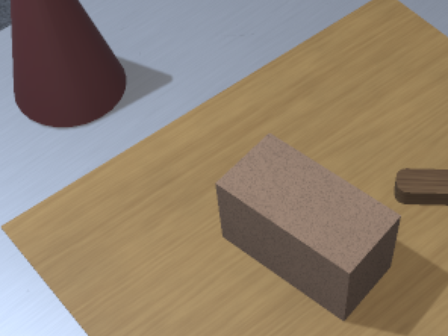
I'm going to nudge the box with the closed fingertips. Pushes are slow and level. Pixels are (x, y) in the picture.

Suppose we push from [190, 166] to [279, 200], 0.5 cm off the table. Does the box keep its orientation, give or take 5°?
No.
